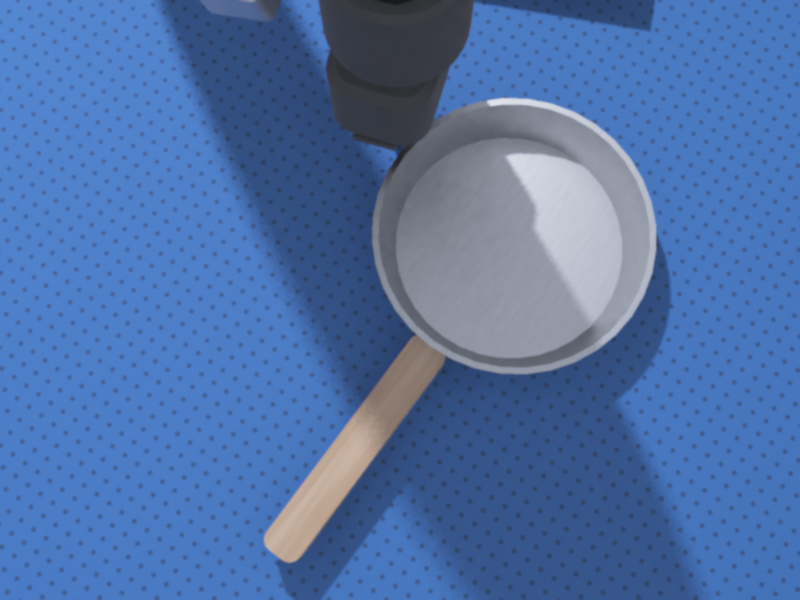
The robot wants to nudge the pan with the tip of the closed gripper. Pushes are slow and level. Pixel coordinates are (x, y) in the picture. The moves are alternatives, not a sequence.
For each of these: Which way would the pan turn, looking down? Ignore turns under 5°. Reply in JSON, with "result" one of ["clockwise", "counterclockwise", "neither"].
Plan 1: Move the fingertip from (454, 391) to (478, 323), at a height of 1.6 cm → {"result": "neither"}
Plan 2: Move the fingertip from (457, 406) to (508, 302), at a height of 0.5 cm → {"result": "counterclockwise"}
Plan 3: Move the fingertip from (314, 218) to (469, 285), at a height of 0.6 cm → {"result": "counterclockwise"}
